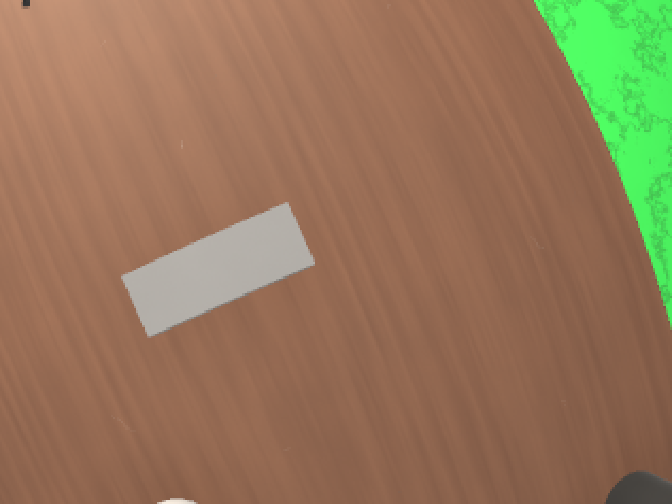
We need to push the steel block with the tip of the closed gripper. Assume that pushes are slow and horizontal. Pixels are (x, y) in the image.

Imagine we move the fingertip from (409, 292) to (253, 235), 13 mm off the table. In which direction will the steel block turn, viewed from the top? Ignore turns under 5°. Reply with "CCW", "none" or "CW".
CCW
